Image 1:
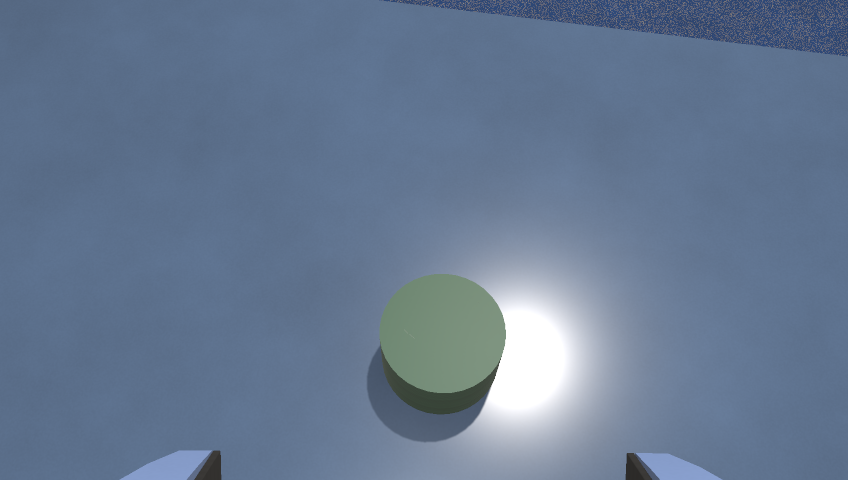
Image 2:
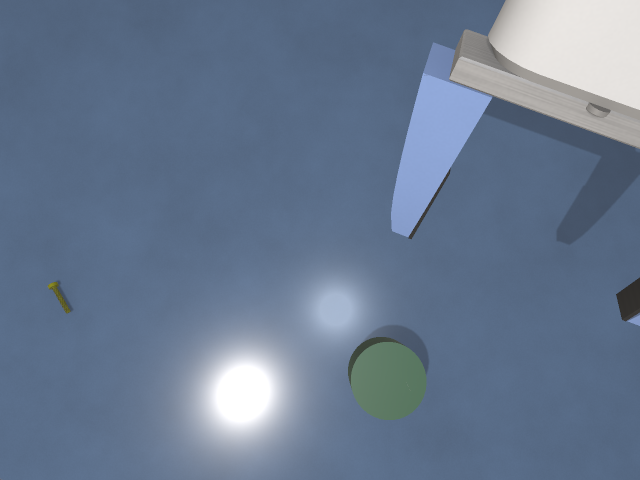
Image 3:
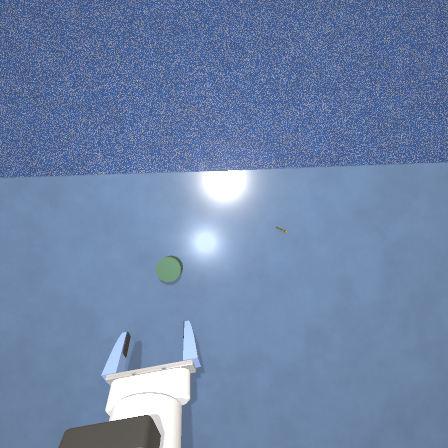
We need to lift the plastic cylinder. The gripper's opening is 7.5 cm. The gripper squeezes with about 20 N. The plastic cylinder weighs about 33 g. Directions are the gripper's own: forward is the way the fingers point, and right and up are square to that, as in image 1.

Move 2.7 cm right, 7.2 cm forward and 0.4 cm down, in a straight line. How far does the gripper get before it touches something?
All the way

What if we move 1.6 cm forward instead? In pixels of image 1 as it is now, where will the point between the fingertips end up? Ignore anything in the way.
(423, 446)

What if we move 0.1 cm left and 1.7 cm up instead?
(417, 393)
